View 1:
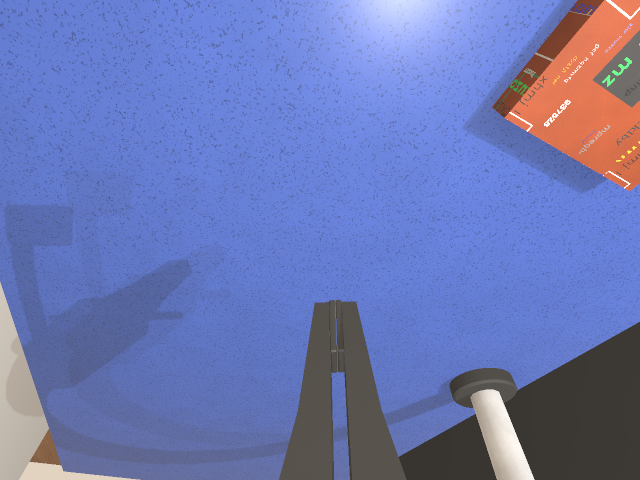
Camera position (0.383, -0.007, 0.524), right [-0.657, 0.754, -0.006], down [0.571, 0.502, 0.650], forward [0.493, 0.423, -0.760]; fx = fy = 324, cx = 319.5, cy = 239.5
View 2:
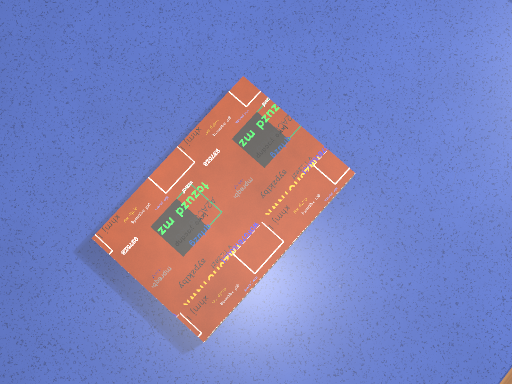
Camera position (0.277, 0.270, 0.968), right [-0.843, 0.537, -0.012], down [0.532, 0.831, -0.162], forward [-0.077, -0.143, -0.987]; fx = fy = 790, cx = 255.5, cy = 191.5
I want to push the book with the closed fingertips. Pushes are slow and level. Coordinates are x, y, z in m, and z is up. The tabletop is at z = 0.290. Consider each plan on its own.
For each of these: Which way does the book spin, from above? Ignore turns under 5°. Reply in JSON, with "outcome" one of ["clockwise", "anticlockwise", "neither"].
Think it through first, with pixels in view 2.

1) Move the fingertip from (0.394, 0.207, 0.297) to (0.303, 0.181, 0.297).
Center of mass: (224, 207)
Path: (107, 333) to (184, 249)
Looking along the push, its line passes 0.002 m left of the center of mass.
That leaves almost no lever to turn it.
Answer: {"outcome": "neither"}

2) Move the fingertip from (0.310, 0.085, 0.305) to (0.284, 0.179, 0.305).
Center of mass: (224, 207)
Path: (117, 158) to (200, 234)
Looking along the push, its line passes 0.031 m right of the center of mass.
Pushing on the right turns it counterclockwise.
Answer: {"outcome": "anticlockwise"}

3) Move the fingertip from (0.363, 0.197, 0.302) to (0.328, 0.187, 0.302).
Center of mass: (224, 207)
Path: (132, 302) to (161, 270)
Looking along the push, its line passes 0.003 m left of the center of mass.
That leaves almost no lever to turn it.
Answer: {"outcome": "neither"}

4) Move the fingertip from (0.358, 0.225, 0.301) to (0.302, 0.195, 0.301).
Center of mass: (224, 207)
Path: (154, 328) to (193, 261)
The line of the push goes through the center of mass.
That leaves almost no lever to turn it.
Answer: {"outcome": "neither"}

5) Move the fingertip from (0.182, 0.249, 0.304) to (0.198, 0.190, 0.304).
Center of mass: (224, 207)
Path: (347, 239) to (293, 190)
Looking along the push, its line passes 0.049 m right of the center of mass.
Pushing on the right turns it counterclockwise.
Answer: {"outcome": "anticlockwise"}

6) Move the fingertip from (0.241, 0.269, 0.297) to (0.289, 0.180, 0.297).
Center of mass: (224, 207)
Path: (301, 296) to (197, 239)
Looking along the push, its line passes 0.035 m left of the center of mass.
Pushing on the left turns it clockwise.
Answer: {"outcome": "clockwise"}
